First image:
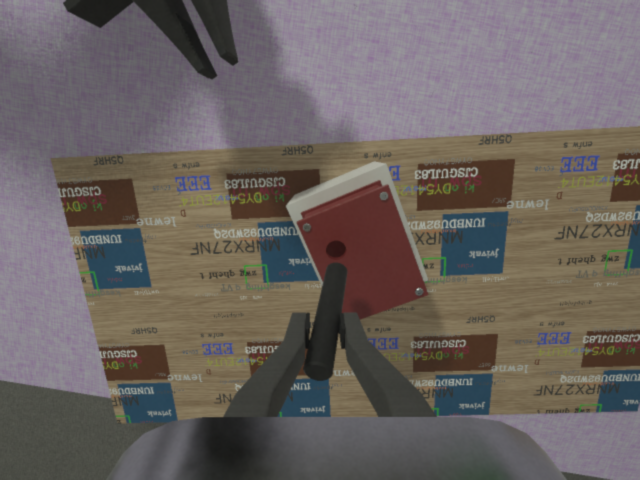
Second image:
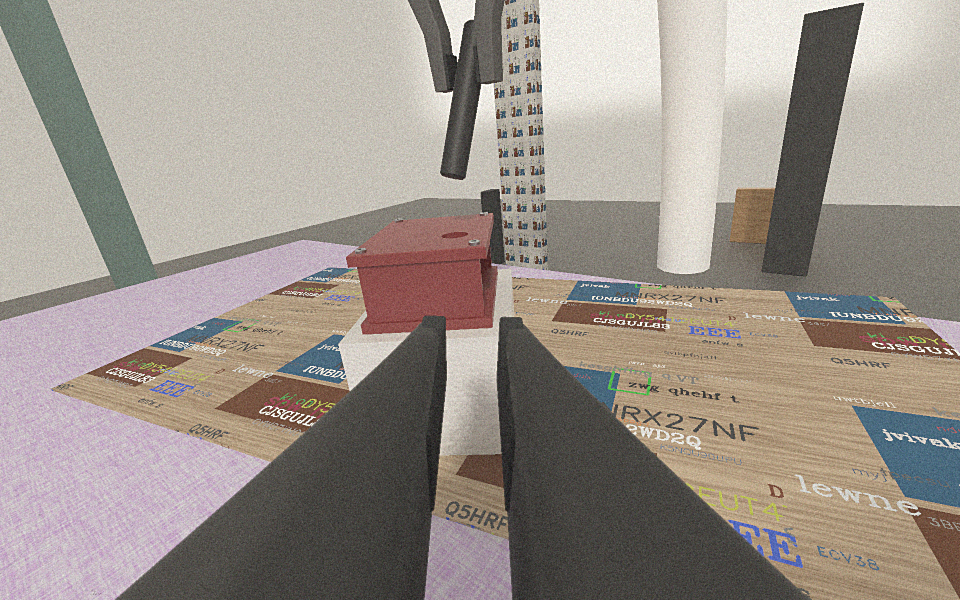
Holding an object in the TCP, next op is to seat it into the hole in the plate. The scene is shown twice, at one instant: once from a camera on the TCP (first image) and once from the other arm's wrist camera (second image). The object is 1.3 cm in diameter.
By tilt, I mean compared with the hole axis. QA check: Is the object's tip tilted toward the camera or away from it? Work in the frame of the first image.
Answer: The tip is tilted 18.0° toward the camera.
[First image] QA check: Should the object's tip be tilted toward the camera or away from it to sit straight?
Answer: The tip should be tilted 18.0° away from the camera.
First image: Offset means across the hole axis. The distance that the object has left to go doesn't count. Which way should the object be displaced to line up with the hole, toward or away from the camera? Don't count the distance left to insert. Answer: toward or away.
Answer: toward
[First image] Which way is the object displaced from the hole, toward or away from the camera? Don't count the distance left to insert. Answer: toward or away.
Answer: away
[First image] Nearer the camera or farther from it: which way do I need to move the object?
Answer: Nearer the camera.
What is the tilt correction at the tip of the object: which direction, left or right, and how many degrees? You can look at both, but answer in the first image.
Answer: Left, 9.3°
